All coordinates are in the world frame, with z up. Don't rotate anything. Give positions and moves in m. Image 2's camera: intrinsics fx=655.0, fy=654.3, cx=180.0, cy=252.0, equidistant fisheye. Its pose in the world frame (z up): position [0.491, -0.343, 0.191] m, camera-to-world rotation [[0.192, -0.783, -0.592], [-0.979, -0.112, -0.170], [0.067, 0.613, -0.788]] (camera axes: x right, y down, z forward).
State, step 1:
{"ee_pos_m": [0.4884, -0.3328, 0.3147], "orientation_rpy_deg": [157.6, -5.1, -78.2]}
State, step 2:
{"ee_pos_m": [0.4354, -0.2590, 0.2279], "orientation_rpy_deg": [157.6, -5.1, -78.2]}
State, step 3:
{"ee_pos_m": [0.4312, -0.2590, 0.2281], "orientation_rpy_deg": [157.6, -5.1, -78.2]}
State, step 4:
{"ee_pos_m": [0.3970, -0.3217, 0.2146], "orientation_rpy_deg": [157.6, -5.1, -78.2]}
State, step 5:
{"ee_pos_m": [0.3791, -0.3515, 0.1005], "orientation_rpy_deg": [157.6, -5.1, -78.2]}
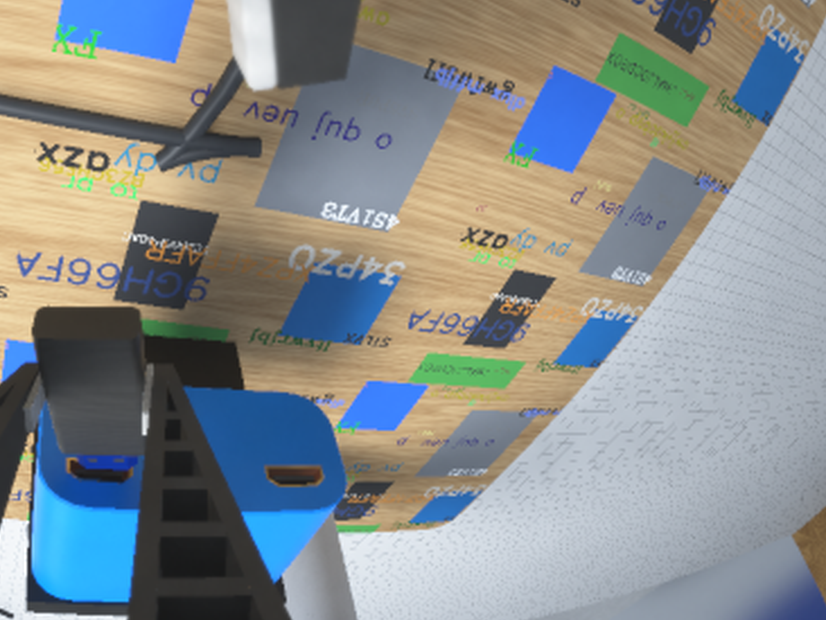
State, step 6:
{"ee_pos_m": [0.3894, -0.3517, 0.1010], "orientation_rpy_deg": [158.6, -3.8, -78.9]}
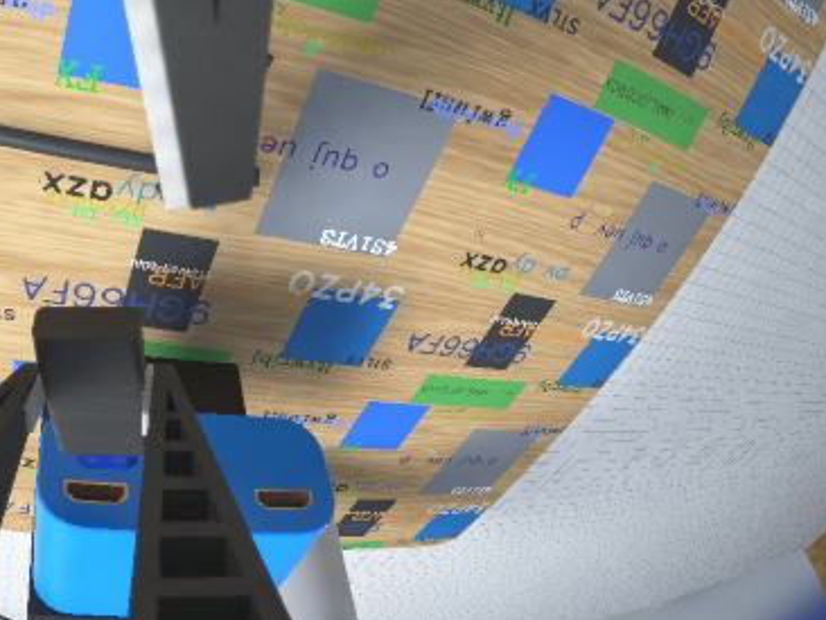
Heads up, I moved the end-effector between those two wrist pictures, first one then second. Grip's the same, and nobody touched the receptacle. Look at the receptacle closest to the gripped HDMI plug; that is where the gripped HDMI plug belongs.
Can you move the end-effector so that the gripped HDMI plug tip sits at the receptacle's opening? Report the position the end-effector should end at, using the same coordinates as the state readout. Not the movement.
[0.3759, -0.3502, 0.1016]
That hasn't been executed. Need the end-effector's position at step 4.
[0.3970, -0.3217, 0.2146]
